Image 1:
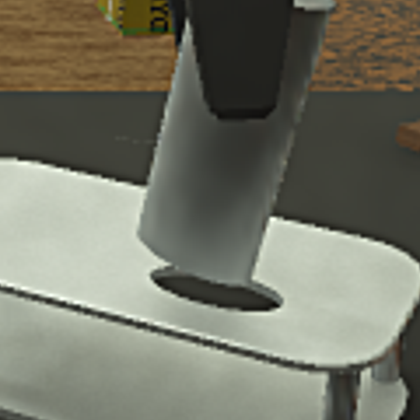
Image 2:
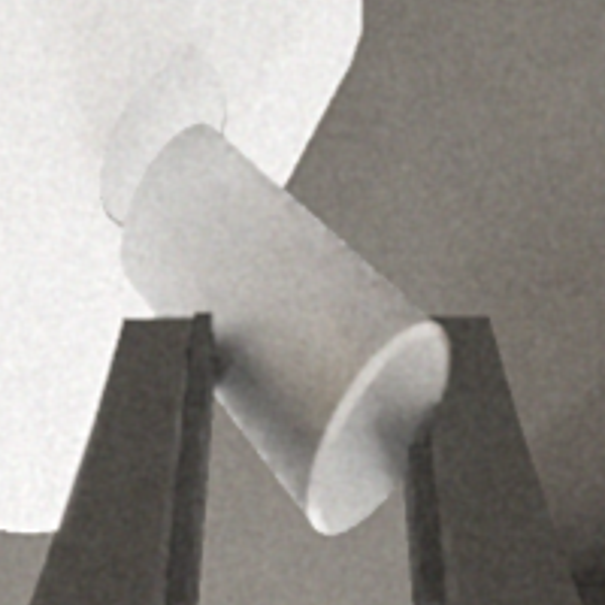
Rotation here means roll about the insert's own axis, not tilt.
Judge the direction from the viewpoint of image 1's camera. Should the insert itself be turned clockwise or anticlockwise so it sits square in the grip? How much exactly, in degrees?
28 deg anticlockwise
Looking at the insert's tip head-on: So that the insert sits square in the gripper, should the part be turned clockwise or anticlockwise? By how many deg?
28 deg clockwise
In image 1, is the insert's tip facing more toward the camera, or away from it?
Away
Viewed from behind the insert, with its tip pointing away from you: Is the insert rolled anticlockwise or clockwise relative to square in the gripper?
Clockwise
